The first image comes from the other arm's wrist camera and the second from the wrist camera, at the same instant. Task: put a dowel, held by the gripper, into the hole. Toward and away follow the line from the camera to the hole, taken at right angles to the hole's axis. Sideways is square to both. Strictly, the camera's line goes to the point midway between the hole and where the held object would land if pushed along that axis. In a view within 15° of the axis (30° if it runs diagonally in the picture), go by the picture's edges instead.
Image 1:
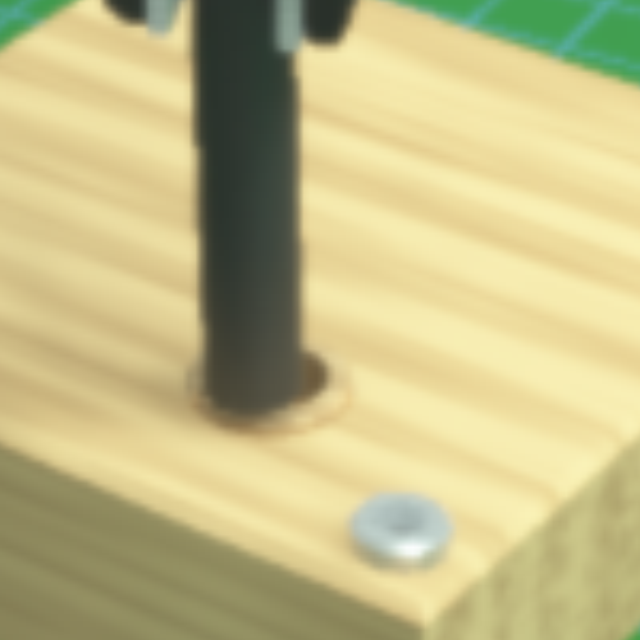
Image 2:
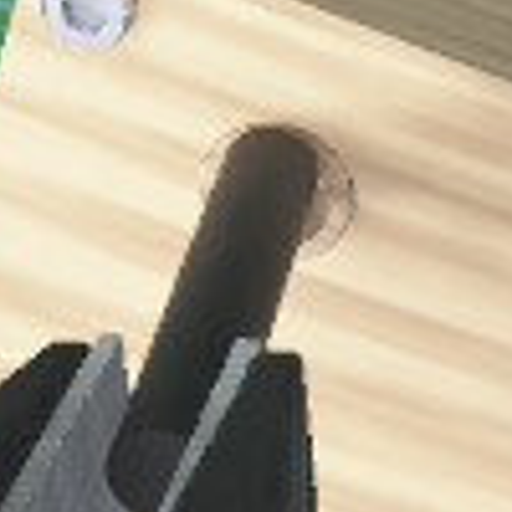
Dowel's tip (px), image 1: (253, 383)
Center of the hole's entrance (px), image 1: (269, 374)
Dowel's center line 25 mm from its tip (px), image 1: (244, 71)
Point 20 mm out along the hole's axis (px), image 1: (273, 126)
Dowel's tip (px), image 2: (271, 170)
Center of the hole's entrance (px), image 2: (274, 199)
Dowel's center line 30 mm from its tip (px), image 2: (188, 406)
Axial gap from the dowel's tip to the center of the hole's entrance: 1.4 mm
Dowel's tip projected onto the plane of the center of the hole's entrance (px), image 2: (274, 160)
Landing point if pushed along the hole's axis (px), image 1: (253, 400)
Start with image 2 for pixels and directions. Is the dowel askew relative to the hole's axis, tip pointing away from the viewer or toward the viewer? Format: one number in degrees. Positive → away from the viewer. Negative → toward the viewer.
2
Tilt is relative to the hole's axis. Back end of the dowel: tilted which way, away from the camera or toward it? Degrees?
Toward the camera, 2°
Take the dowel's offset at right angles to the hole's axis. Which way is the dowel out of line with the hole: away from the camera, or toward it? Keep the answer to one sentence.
It is out of line toward the camera.
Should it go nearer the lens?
No
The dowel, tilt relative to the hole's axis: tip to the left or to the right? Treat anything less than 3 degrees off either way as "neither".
neither
